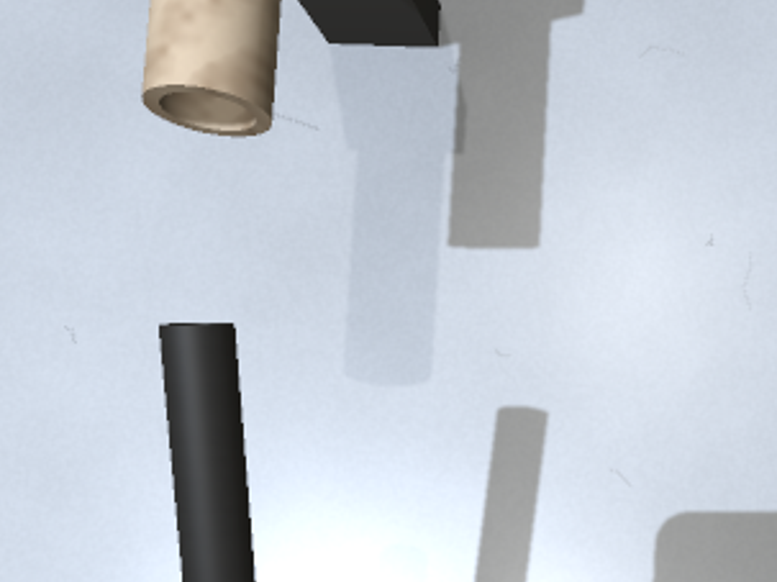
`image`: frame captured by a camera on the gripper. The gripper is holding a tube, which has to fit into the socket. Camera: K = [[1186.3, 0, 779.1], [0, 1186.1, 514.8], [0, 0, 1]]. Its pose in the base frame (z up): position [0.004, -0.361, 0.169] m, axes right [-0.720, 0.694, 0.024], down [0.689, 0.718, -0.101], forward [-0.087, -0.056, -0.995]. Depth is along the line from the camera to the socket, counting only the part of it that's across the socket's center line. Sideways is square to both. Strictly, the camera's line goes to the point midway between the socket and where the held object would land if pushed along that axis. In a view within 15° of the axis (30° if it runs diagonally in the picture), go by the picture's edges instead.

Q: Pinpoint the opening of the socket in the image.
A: (208, 112)
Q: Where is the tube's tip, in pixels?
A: (197, 324)
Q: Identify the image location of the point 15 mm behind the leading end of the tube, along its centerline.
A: (210, 478)
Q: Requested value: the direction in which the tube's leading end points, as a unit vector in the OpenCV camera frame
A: [0.01, -0.98, -0.20]
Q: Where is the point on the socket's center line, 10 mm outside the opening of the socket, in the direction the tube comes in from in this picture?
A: (200, 206)
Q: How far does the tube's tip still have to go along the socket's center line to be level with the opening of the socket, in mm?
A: 23.6 mm
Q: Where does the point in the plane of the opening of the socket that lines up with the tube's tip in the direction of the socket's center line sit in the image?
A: (216, 88)
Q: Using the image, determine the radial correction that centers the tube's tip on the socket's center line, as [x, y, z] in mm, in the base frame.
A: [2.3, -2.3, -5.6]
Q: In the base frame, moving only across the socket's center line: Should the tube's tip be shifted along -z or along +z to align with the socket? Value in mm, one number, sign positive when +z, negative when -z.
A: -5.6
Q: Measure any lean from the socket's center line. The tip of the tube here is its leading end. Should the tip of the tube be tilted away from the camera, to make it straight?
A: Yes
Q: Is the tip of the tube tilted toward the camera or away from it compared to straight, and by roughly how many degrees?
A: Toward the camera, 15°
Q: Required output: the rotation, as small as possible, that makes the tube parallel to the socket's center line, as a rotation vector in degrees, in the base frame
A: [12, -12, -2]
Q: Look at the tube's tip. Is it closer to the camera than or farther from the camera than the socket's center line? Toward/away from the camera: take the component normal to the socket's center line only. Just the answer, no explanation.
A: closer
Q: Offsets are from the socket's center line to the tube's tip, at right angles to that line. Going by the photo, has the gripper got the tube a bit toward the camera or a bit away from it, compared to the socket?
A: A bit toward the camera, 6.4 mm.
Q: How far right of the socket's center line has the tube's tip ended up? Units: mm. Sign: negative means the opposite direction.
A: 0.5
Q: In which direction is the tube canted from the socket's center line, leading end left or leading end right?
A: left
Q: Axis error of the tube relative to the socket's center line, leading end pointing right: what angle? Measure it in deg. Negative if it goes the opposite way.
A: -9
